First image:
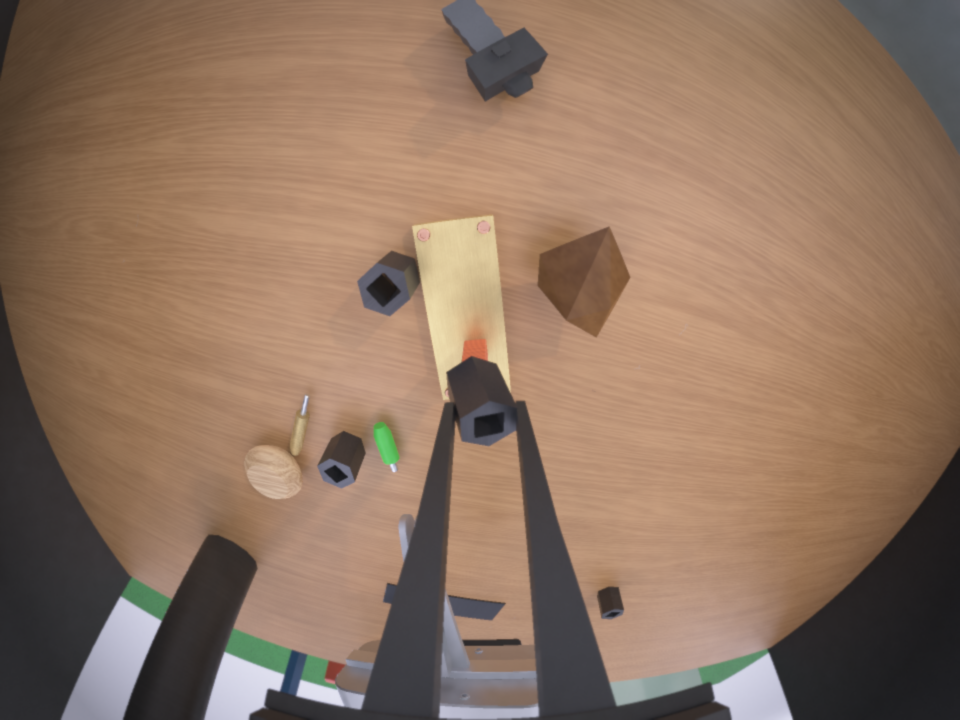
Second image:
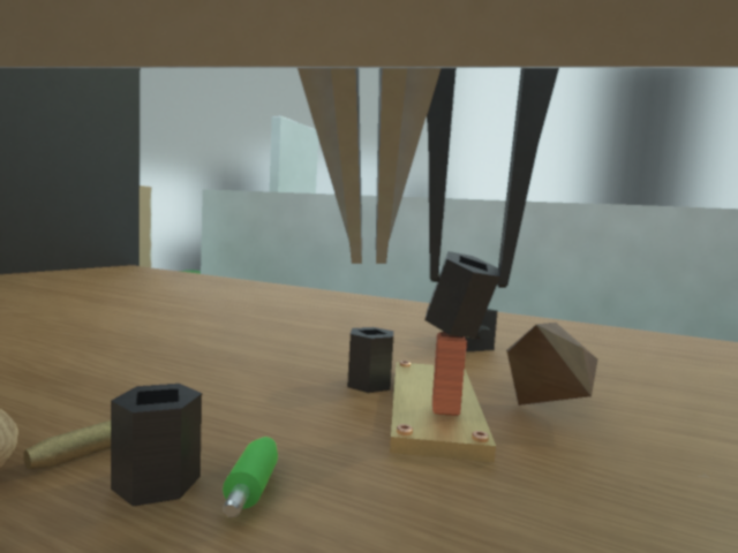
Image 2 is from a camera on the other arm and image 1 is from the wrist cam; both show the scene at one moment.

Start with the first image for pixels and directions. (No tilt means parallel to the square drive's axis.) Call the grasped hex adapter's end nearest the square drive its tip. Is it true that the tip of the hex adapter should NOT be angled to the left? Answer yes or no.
yes
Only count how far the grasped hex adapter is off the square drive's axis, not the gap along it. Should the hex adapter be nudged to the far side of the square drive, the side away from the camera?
Yes
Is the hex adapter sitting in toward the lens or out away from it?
in
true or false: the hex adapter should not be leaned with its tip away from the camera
false
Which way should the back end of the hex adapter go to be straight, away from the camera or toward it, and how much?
Toward the camera, 10 degrees.
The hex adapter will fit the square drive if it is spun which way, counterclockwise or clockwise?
counterclockwise
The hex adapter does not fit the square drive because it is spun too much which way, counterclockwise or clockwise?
clockwise
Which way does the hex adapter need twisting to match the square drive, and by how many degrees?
Counterclockwise, 5°
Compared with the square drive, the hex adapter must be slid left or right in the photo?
Right
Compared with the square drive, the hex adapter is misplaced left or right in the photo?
Left
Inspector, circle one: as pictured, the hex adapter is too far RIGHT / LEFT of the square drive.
Left
